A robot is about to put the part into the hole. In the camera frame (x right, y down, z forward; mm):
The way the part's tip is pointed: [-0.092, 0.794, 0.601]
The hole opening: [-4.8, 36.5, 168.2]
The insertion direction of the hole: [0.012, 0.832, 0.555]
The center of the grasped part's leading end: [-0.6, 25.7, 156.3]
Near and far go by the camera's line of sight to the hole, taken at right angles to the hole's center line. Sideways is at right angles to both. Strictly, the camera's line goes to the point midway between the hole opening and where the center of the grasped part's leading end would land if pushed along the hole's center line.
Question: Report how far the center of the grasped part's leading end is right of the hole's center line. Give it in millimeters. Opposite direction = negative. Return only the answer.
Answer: +4.3
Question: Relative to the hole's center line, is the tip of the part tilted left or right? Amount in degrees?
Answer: 6° left
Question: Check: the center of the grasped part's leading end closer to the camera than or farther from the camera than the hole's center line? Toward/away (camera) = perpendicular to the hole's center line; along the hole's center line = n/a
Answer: Closer
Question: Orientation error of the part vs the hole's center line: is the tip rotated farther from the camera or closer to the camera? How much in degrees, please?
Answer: 4° farther
